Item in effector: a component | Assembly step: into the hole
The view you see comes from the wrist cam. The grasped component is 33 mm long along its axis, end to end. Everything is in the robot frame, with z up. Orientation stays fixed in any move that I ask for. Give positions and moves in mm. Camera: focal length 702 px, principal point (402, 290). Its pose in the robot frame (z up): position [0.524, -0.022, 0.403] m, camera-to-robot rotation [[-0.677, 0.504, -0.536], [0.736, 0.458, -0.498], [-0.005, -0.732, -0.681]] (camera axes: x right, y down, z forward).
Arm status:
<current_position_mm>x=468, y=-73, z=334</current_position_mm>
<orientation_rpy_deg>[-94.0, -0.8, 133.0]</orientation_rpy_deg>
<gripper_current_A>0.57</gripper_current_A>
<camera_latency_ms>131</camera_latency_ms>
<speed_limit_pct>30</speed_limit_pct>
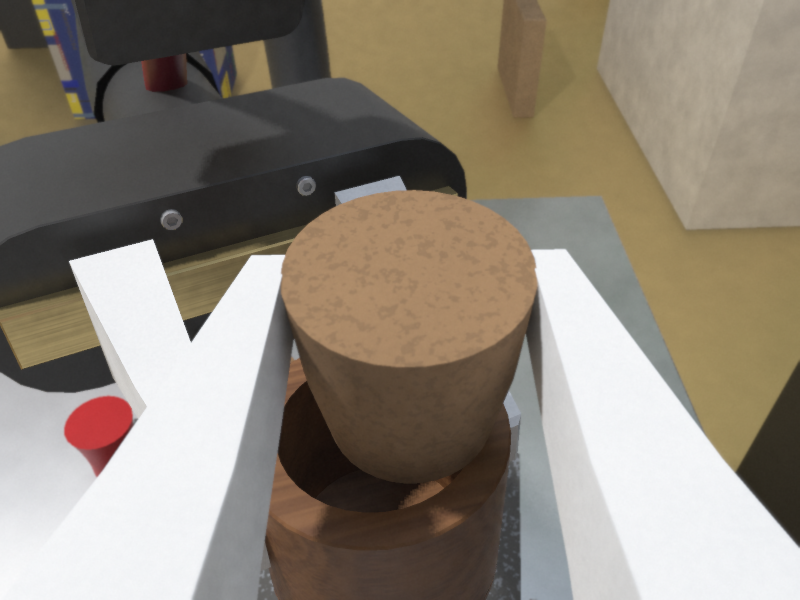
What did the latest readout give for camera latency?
131 ms

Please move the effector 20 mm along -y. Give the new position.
x=468, y=-93, z=334

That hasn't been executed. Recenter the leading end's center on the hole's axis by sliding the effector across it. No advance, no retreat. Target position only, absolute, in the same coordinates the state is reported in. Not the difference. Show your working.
Now at x=468, y=-73, z=334
Move by x=5, y=-3, z=0
x: 468 + 5 = 473
y: -73 - 3 = -76
z: 334 + 0 = 334
So: x=473, y=-76, z=334
